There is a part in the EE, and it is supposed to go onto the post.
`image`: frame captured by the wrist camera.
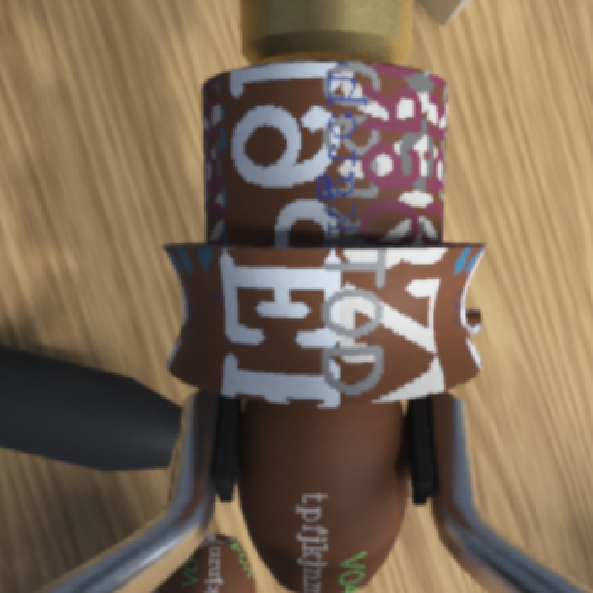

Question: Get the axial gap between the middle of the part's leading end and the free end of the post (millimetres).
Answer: 3.6 mm
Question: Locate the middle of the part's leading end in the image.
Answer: [324, 88]
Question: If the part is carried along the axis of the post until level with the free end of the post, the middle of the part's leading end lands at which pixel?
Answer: [324, 60]
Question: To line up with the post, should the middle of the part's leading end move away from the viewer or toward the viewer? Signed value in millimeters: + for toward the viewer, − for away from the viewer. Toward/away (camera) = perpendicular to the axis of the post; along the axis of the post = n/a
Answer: -5.4
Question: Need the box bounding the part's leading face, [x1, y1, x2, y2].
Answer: [201, 59, 447, 109]
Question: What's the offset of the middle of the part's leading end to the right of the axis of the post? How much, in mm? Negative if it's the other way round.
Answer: -0.1
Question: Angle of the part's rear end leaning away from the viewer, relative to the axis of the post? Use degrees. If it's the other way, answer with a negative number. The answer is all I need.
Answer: 0
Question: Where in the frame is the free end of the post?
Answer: [325, 69]
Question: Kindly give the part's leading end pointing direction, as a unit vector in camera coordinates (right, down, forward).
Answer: [0.00, -0.98, -0.19]
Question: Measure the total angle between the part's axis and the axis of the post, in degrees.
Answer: 1°
